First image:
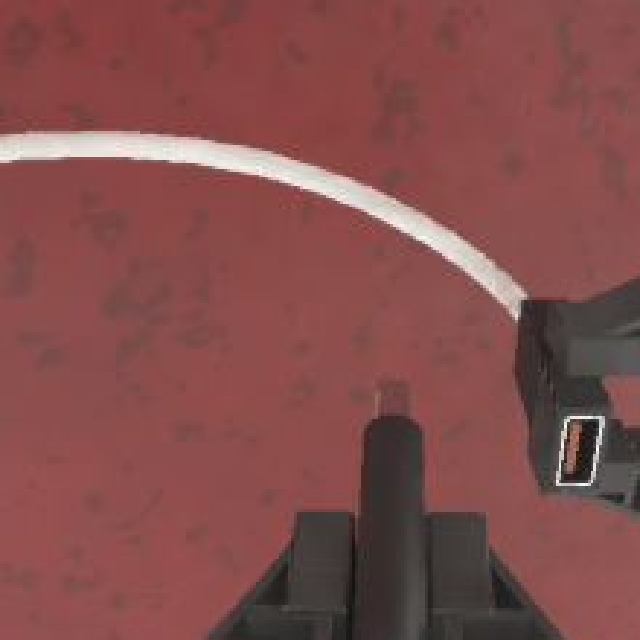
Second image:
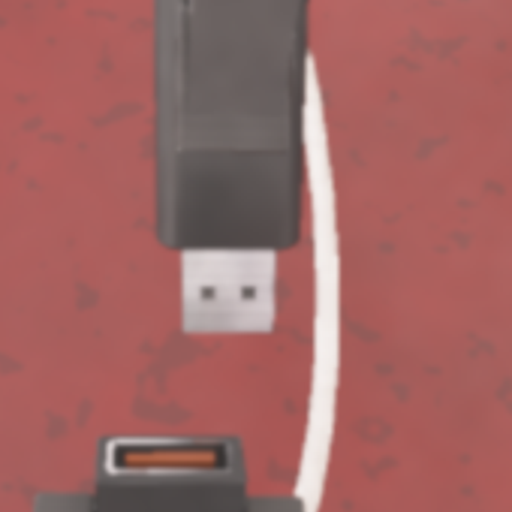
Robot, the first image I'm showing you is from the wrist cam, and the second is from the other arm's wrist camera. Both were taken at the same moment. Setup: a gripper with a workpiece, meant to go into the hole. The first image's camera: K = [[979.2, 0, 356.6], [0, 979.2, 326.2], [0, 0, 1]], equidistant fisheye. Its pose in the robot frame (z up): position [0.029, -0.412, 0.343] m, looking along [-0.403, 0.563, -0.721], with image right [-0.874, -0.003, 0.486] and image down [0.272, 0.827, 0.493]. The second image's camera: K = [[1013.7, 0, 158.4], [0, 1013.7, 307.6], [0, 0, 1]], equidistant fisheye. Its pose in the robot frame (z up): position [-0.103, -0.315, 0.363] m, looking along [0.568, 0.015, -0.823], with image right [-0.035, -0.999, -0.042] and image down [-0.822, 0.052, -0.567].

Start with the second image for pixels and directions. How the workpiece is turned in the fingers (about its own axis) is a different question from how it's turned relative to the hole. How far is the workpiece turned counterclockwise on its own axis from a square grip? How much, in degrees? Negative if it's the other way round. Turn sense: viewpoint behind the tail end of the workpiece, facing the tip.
-2
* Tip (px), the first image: (392, 414)
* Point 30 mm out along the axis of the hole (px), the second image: (172, 198)
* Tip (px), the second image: (226, 325)

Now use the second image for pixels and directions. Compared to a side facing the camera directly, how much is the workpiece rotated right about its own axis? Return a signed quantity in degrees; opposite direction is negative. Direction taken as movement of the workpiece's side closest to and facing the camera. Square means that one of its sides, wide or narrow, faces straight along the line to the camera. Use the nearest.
+3
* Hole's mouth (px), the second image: (170, 456)
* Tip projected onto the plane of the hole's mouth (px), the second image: (226, 327)
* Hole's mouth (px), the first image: (579, 451)
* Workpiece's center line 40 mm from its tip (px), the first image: (388, 625)
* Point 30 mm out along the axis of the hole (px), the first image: (625, 594)

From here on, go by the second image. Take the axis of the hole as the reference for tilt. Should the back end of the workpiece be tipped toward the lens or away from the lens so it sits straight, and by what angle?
Toward the lens, 4°

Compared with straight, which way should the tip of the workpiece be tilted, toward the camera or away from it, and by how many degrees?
Away from the camera, 4°
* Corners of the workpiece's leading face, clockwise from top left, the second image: (181, 318), (269, 318), (272, 332), (181, 333)

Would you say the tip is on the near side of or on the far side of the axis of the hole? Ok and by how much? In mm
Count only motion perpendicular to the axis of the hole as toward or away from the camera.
Far side, 29.3 mm

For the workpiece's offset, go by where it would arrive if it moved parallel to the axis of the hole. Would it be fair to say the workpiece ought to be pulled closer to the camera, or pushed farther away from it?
pulled
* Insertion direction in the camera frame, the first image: [-0.03, -0.52, 0.86]
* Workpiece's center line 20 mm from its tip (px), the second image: (229, 181)
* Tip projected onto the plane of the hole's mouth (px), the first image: (391, 412)

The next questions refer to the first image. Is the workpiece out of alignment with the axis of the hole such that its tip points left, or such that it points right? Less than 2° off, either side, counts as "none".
Right
